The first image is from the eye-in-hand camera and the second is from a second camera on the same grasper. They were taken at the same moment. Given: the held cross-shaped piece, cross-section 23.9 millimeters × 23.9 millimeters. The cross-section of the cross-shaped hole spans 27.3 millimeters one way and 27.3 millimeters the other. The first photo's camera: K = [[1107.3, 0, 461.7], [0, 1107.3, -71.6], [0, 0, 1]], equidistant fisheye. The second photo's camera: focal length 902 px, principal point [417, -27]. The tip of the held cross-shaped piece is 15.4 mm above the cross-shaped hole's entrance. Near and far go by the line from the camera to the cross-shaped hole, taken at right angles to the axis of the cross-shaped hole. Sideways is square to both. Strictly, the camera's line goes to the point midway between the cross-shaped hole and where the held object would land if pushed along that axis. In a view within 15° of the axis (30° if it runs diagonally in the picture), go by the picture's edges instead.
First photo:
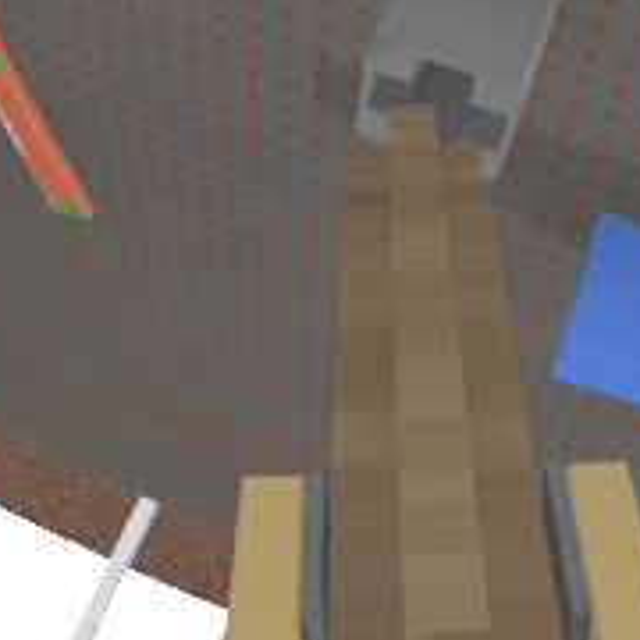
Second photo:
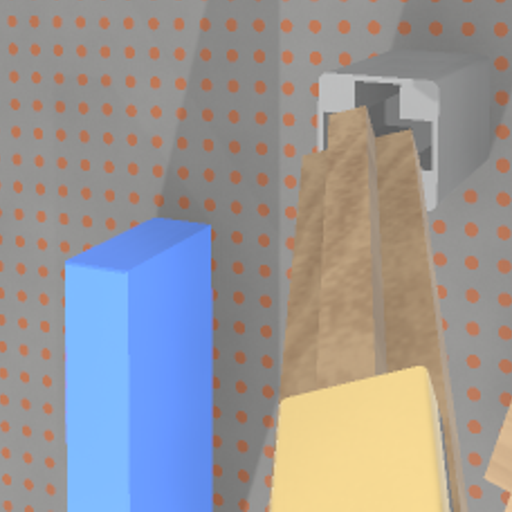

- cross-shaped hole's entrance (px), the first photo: [435, 112]
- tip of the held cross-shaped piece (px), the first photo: [412, 164]
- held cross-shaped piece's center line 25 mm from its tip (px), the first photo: [417, 244]
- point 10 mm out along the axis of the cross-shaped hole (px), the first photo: [419, 150]
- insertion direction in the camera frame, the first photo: [0.29, -0.60, 0.75]
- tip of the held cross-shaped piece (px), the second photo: [361, 158]
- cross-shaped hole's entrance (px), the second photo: [376, 140]
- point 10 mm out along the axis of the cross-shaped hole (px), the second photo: [359, 150]
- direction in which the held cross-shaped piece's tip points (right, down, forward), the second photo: [-0.07, -0.33, 0.94]
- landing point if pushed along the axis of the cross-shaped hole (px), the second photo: [387, 142]
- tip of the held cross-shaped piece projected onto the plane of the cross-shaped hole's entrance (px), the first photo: [438, 103]
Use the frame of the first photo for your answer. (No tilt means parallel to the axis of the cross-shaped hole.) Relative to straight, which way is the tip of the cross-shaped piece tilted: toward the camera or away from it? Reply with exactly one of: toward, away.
away
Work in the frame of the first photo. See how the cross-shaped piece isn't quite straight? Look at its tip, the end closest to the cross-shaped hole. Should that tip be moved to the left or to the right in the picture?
Right
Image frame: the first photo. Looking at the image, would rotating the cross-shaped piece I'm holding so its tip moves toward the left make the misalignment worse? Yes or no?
Yes
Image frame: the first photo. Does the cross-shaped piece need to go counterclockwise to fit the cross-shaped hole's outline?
No
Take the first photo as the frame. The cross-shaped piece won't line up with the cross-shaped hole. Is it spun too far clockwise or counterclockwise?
It's spun 12° too far counterclockwise.
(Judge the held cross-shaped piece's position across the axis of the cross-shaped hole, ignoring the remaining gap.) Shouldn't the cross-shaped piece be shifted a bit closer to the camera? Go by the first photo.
No
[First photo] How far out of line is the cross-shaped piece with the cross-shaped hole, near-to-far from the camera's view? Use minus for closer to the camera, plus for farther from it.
-3 mm
